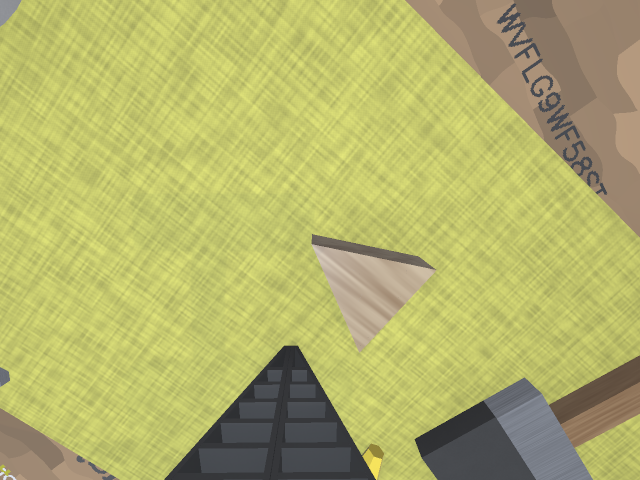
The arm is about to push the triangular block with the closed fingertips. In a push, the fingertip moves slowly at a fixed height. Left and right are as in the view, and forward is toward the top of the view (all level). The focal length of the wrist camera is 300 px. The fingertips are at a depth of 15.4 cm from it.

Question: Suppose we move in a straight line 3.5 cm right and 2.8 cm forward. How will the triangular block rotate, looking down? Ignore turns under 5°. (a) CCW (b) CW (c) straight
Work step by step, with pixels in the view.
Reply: The push goes from (291, 358) to (360, 307).
In the view, it goes mostly right.
The center of mass is at (365, 281).
The push's line passes below the center of mass.
Pushing right, below the center of mass, turns it counterclockwise.
Answer: a
